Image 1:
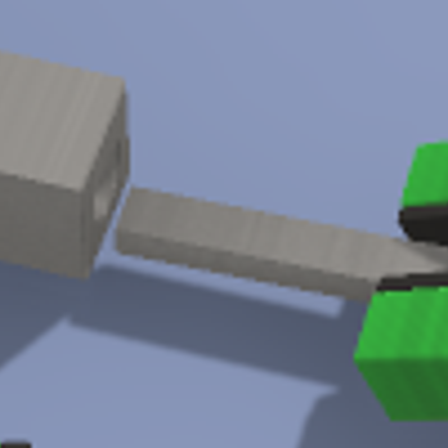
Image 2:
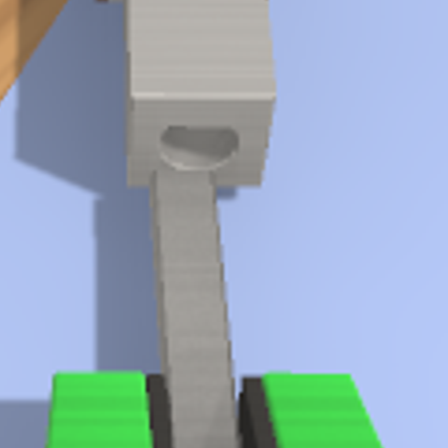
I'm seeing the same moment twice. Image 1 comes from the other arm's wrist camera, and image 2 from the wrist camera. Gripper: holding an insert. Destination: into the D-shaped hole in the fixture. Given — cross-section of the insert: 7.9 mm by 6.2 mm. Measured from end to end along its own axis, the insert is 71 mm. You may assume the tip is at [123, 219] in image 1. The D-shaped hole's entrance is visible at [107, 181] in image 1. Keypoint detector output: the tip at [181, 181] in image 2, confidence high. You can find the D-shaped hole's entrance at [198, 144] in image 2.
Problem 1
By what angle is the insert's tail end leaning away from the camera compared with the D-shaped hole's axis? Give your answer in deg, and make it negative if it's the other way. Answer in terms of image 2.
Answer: -1
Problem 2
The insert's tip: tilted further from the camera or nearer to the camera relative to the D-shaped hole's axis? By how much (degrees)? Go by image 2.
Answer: Further, 1°
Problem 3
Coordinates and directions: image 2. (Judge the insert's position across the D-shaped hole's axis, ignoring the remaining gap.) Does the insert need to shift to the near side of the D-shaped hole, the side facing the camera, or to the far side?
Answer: near
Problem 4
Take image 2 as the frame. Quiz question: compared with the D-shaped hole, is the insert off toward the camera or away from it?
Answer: Away from it
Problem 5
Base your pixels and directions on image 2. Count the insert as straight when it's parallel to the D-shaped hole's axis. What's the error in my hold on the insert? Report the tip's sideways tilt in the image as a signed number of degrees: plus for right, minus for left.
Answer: -2°
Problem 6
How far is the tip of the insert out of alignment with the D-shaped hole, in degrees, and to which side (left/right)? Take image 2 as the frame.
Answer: 2 degrees, left
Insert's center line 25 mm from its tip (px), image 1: [338, 261]
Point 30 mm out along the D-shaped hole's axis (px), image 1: [365, 240]
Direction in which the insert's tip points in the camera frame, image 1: [-0.97, -0.20, 0.15]
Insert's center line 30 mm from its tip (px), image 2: [198, 390]
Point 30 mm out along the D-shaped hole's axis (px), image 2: [209, 356]
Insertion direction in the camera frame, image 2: [0.00, -0.84, 0.55]
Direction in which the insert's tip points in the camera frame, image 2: [-0.02, -0.82, 0.57]
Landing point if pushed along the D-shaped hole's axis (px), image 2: [181, 166]
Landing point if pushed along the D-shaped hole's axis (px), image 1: [103, 214]
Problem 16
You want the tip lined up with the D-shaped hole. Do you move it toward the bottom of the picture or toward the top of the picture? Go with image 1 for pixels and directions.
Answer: Up
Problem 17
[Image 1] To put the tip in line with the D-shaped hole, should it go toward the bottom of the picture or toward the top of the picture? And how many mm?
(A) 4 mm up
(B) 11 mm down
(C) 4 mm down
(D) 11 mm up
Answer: A
